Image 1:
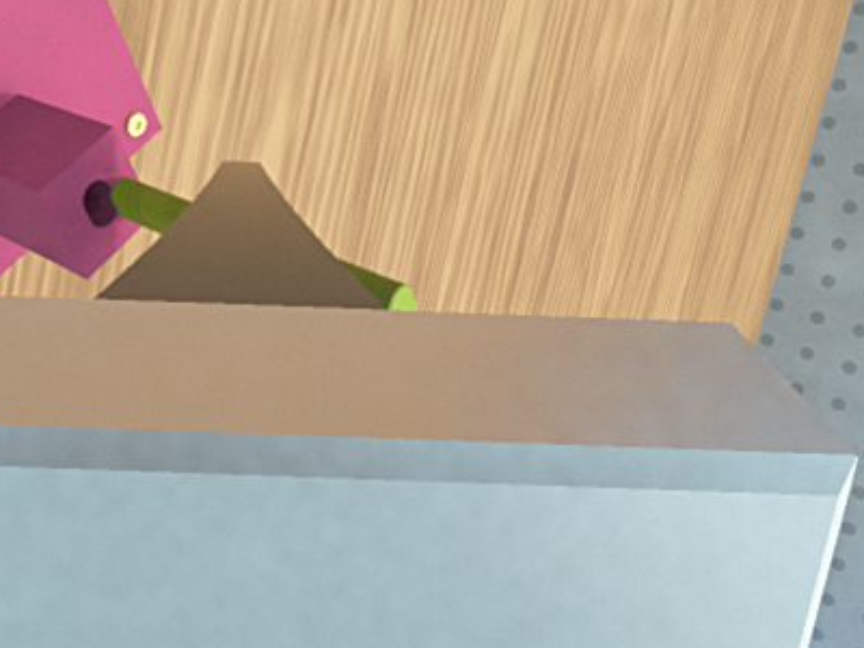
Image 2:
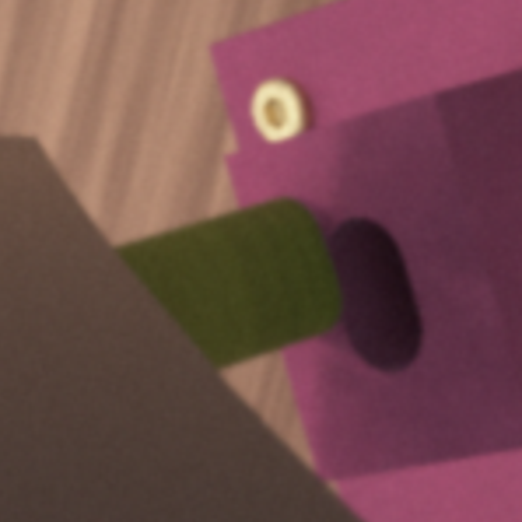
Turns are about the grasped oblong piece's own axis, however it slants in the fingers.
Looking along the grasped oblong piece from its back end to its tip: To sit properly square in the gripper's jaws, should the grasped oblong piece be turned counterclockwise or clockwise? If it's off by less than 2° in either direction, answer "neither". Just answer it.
Clockwise

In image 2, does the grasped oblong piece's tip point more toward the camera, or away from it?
Away
